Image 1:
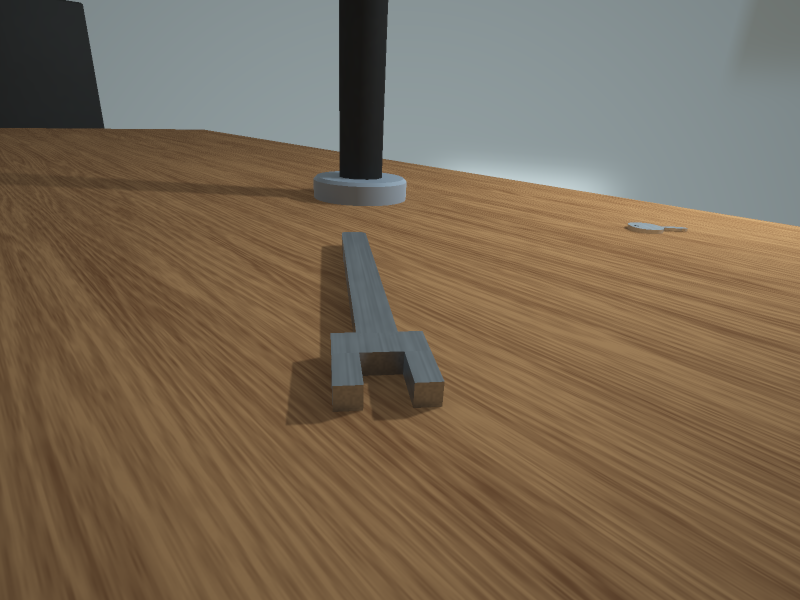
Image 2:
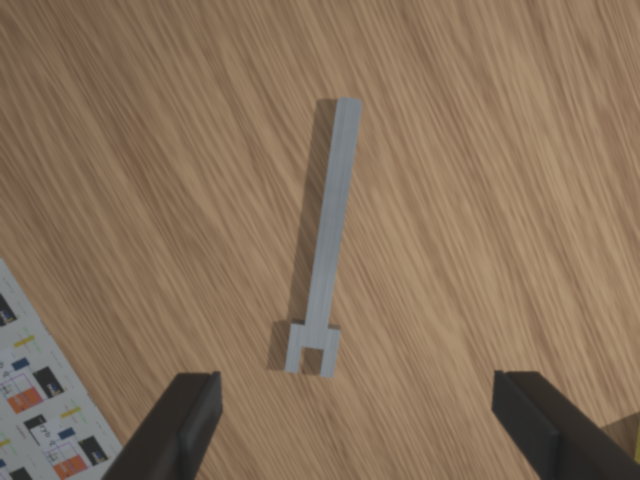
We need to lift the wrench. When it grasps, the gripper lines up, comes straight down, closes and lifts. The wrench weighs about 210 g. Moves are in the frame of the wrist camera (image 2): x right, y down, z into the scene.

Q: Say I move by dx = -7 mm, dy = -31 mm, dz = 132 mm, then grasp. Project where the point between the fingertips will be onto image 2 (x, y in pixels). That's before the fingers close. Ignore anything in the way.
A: [326, 261]

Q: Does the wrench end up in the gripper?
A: Yes

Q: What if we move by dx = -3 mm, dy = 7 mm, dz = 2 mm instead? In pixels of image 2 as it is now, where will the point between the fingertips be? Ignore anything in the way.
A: [347, 409]

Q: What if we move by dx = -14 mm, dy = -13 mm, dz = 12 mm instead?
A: [310, 337]

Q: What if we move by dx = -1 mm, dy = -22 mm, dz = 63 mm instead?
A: [342, 290]
